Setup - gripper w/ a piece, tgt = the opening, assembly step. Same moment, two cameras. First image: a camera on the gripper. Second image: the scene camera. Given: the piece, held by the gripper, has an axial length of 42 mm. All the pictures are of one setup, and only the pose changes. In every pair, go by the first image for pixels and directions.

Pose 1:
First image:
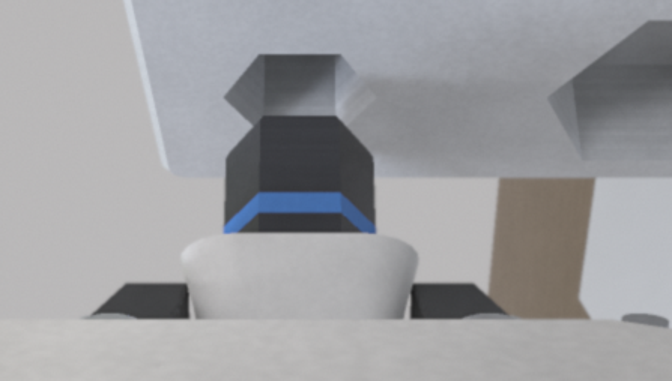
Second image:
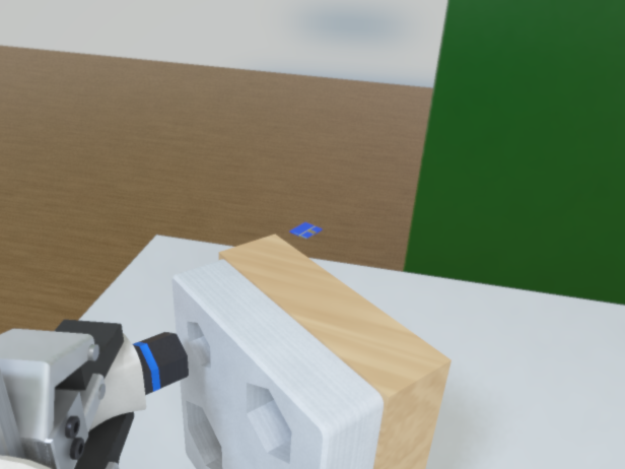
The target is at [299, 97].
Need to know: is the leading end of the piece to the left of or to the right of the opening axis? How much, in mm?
0.0 mm

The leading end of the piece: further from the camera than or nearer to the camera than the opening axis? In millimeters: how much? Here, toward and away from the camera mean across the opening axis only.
0.0 mm

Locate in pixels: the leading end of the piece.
[299, 151]

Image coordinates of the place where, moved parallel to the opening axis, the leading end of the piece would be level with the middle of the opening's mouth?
[299, 97]

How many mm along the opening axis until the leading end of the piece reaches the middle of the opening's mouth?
8.7 mm

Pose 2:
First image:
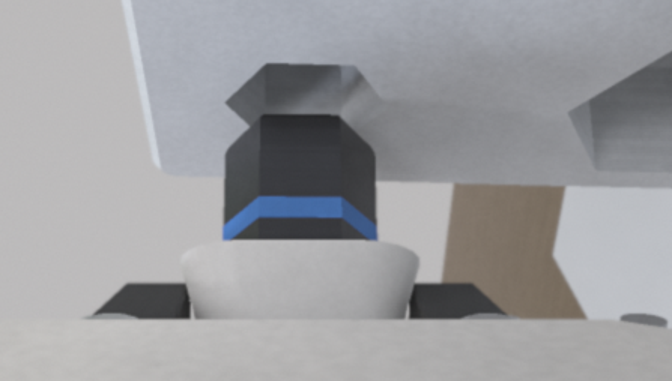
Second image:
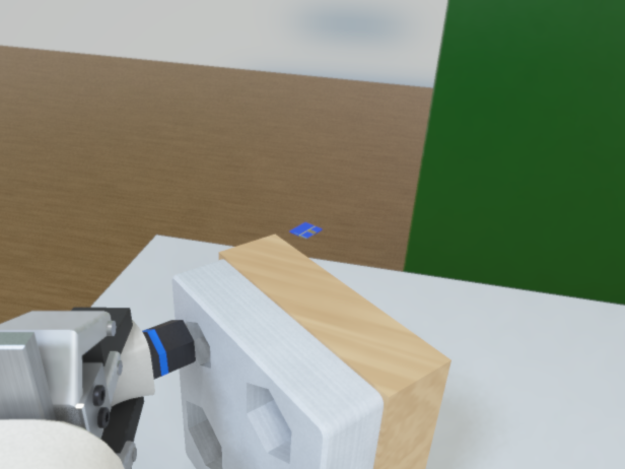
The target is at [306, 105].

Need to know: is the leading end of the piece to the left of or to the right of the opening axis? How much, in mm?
left, 0.8 mm

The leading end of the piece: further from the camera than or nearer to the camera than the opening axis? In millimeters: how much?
further, 4.8 mm

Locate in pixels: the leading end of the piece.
[300, 146]

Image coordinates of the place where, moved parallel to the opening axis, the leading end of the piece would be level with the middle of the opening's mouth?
[300, 124]

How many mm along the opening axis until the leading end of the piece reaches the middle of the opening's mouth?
3.3 mm

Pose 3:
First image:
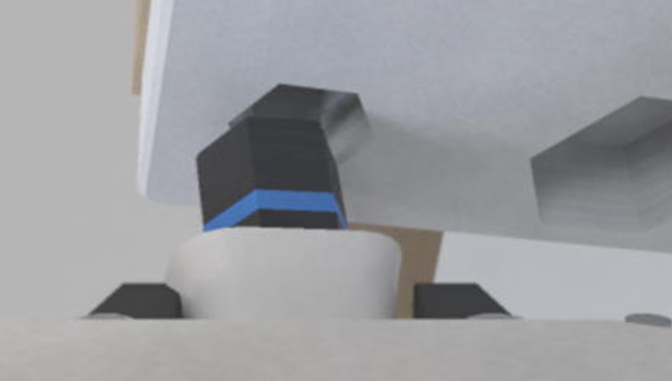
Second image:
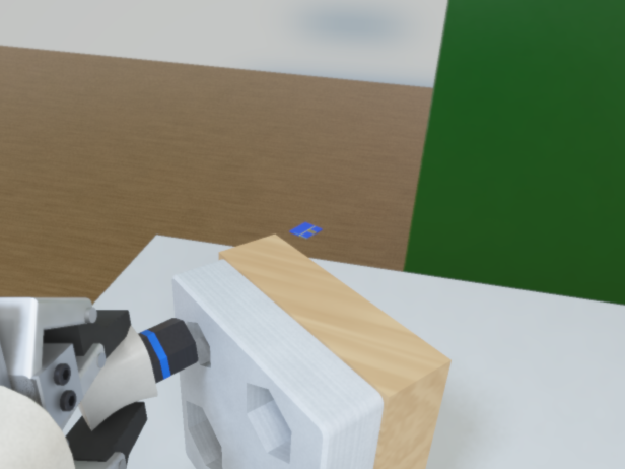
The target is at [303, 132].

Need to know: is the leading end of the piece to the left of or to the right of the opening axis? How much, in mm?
left, 5.0 mm

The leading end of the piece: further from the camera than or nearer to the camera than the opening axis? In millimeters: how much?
nearer, 1.2 mm

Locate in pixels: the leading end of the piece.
[267, 156]

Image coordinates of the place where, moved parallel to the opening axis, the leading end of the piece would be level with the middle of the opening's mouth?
[266, 127]

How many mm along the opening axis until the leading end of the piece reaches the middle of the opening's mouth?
4.8 mm

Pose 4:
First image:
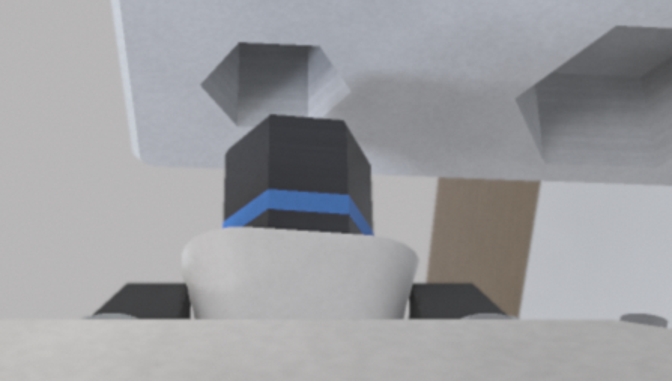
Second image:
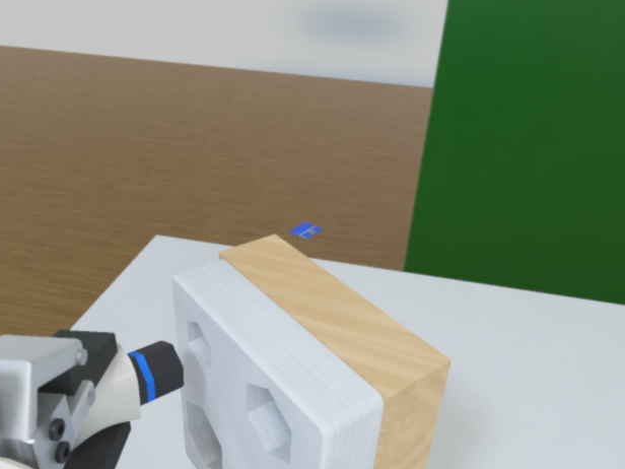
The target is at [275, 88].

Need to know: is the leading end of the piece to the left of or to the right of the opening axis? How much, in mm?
right, 3.1 mm

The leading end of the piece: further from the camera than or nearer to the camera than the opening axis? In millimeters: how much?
nearer, 0.4 mm

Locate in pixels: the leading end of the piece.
[298, 153]

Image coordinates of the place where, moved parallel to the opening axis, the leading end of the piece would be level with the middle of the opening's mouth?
[298, 86]

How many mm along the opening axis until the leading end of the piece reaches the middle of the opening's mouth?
11.0 mm

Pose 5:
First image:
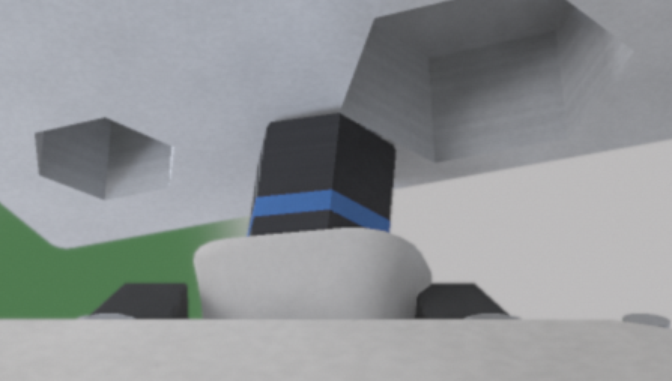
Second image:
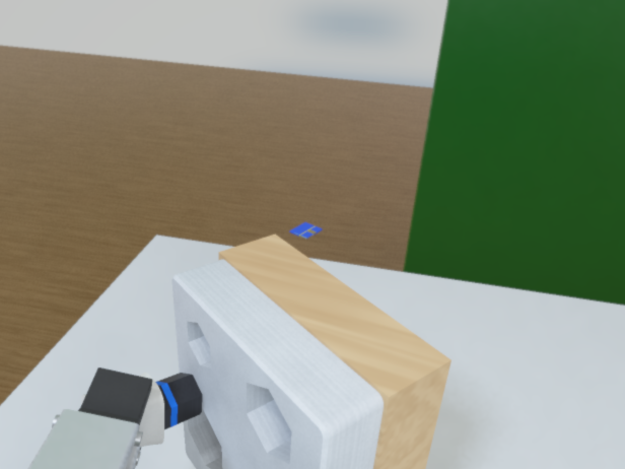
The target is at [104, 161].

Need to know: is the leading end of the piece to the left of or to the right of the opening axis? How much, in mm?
right, 29.6 mm

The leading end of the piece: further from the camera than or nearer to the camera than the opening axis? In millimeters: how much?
nearer, 6.9 mm

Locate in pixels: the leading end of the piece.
[325, 152]

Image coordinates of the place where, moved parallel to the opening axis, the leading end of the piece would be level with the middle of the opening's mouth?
[325, 145]

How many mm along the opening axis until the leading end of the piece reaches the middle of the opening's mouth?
1.1 mm
